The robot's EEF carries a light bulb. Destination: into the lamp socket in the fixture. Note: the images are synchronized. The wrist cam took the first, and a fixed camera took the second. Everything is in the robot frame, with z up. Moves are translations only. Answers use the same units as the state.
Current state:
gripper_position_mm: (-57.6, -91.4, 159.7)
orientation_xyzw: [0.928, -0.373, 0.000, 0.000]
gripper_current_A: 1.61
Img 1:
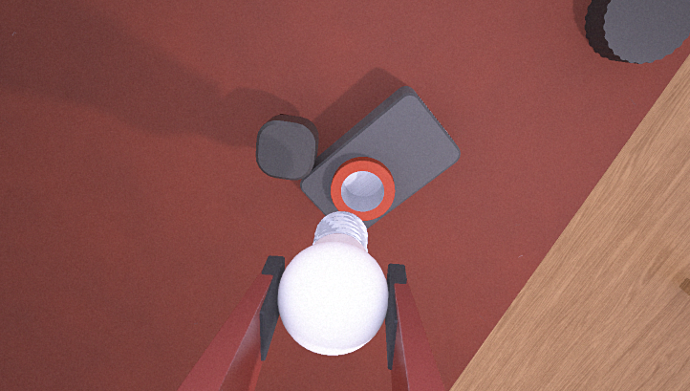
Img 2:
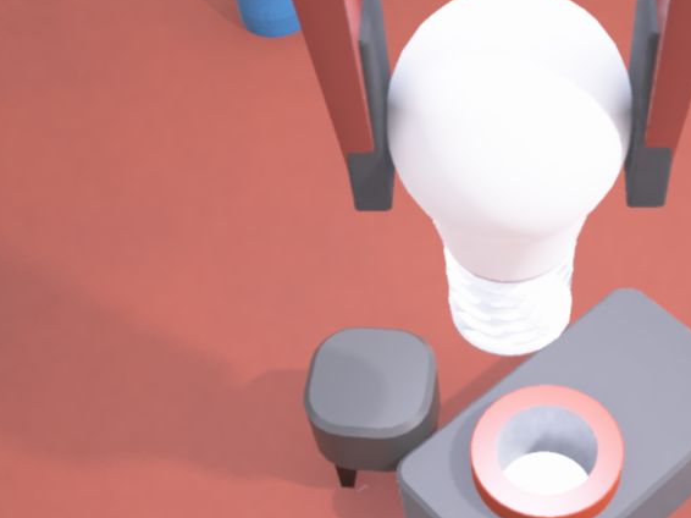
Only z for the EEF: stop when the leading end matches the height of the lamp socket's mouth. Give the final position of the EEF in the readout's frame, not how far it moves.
(-57.6, -91.4, 100.0)
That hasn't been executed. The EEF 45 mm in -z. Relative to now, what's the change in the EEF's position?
(0.0, 0.0, -45.0)
